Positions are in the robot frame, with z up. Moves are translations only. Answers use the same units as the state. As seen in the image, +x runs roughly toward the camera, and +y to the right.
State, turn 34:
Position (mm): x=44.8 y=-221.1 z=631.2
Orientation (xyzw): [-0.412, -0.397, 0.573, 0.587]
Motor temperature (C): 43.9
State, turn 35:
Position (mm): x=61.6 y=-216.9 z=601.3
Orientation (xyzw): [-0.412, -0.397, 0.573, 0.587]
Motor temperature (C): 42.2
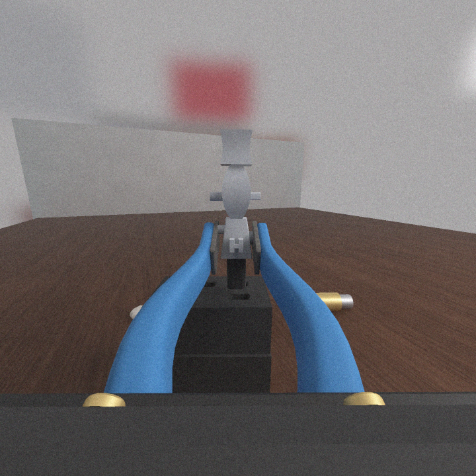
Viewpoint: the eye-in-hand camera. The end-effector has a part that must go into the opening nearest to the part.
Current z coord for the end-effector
601.3
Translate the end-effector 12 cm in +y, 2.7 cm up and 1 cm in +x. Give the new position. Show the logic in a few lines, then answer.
Now at x=61.6 y=-216.9 z=601.3
Move by x=10.0 y=120.0 z=27.0
x: 61.6 + 10.0 = 71.6
y: -216.9 + 120.0 = -96.9
z: 601.3 + 27.0 = 628.3
Final answer: x=71.6 y=-96.9 z=628.3
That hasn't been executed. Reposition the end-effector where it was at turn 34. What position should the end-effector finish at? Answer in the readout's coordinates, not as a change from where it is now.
x=44.8 y=-221.1 z=631.2
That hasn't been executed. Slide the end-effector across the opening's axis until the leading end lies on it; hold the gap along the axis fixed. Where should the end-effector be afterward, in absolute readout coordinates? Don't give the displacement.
x=62.5 y=-215.7 z=601.3
